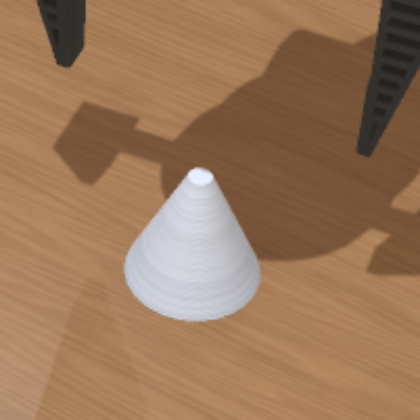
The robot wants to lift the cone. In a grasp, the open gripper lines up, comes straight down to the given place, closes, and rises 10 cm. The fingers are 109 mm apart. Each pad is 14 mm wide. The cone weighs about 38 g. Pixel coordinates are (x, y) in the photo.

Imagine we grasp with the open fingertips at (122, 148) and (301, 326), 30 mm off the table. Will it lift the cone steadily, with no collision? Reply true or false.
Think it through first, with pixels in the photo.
Way in: clear.
The fingers overlap it by 19 mm from their tips.
Width at the pads: 24 mm
Once gripped, the pads press on it about 25° from head-on.
Weight: about 38 g
Center of mass: (194, 242), 2 mm horizontally from the middle of where it's gripped
The pads can hold that.
Answer: true
